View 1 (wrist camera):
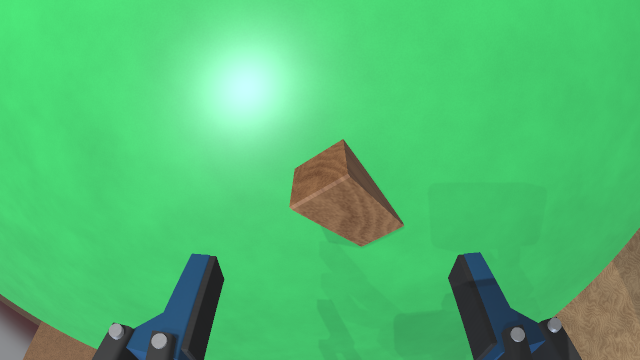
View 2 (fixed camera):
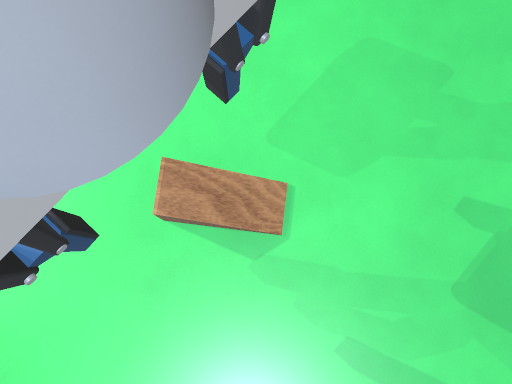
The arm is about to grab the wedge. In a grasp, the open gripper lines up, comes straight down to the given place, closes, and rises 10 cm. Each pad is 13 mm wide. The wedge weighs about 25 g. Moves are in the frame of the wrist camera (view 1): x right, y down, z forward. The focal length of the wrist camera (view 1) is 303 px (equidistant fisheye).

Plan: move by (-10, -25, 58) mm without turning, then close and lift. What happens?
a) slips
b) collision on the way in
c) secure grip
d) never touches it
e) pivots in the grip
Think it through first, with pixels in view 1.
Open fingertips: (235, 189) and (389, 189)
Their height above the table: 13 mm
Way in: clear.
The fingers overlap it by 20 mm from their tips.
Width at the pads: 43 mm
Once gripped, the pads press on it about 10° from head-on.
Weight: about 25 g
Center of mass: (345, 198), 11 mm horizontally from the middle of where it's gripped
The pads can hold that.
Answer: c

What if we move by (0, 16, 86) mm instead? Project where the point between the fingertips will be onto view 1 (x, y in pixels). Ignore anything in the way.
(330, 254)
